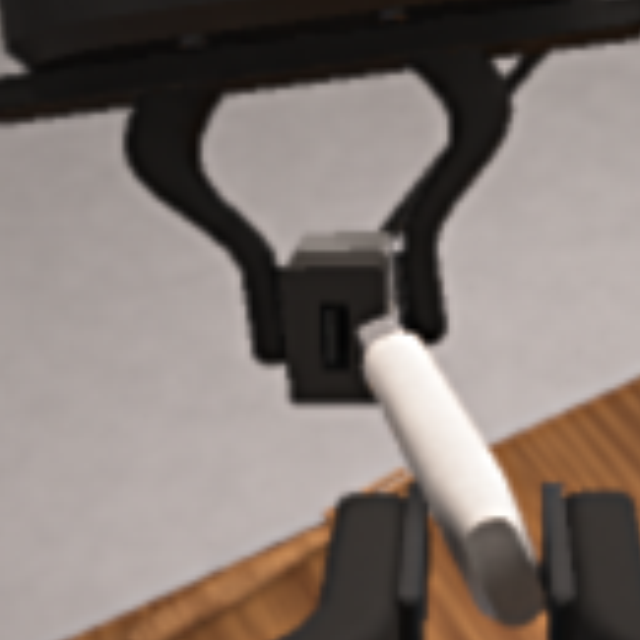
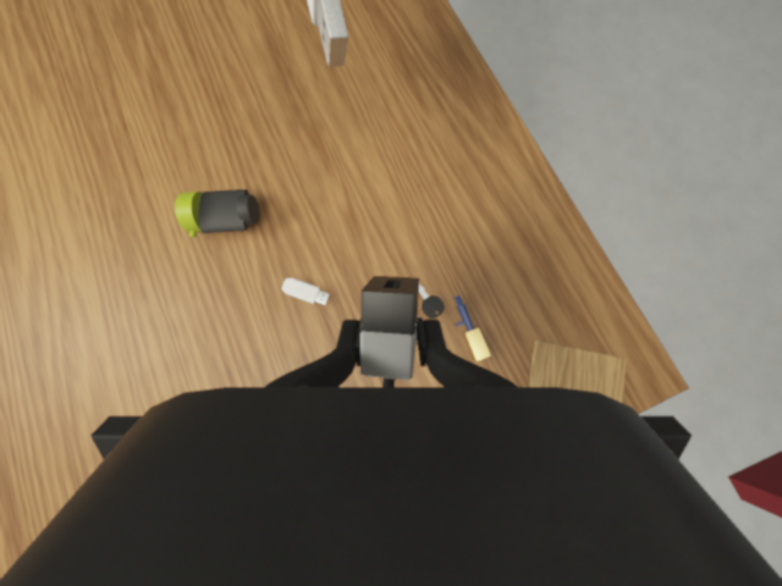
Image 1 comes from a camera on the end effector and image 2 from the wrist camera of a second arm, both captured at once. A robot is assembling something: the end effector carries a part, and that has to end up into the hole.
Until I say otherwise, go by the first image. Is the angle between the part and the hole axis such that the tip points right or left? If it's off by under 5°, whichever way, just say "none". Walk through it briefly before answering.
Tip at (391, 362)
50 mm back along its center line: (505, 572)
If it were straight, that would be at (353, 538)
The difference has a component of 157.8 px right
At about 11.43 px/mm, that's 157.8 / 11.43 = 13.8 mm
Its back end leans asin(13.8 / 50) = 16° that way, so its tip points left
Answer: Left

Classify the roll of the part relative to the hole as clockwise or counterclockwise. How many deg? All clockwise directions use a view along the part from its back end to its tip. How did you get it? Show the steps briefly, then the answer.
Across its tip, its midline runs from (374, 370) to (407, 355)
Matched to the hole, that would run from (372, 364) to (409, 361)
So it's rolled about 21° counterclockwise
Answer: Counterclockwise, 21°

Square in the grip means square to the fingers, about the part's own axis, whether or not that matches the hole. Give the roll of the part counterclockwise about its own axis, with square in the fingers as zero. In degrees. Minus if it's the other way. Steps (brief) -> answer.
Across its tip, its midline runs from (374, 370) to (407, 355)
Square in the fingers, that would run from (372, 364) to (409, 360)
So it's rolled about 20° counterclockwise
Answer: 20

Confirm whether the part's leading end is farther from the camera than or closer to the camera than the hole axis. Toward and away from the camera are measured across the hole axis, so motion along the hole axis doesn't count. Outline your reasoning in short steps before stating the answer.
The first image: tip at (391, 362), hole at (334, 337)
The second image: tip at (337, 53), hole at (392, 283)
Let g be the gap along the axis, d the offset away from the first image's camera, and s the offset to the right in the first image
s ≈ 8.7 mm
In the first image it looks 0.6 mm out along the axis: 0.3 g + 0.95 d - 0.06 s = 0.6
In the second image it looks 58.8 mm out along the axis: 0.97 g + 0.21 d + 0.09 s = 58.8
Solving: g = 63.9 mm, d = -19.0 mm
Answer: Closer

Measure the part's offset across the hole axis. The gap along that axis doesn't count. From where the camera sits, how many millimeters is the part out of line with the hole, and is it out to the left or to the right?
8.7 mm, to the right

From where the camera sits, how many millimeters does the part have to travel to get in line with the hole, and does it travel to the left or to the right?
8.7 mm, to the left
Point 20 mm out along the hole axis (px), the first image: (321, 373)
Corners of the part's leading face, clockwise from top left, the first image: (355, 329), (389, 313), (425, 395), (392, 410)
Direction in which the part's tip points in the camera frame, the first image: [-0.27, -0.36, 0.89]
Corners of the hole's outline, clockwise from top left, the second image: (387, 279), (401, 280), (398, 288), (382, 287)
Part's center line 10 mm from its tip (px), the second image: (328, 12)
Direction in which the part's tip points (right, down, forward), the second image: [0.22, 0.97, 0.10]
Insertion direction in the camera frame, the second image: [-0.03, 0.98, 0.22]
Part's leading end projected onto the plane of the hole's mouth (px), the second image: (339, 292)
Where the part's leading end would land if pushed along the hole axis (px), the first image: (415, 248)
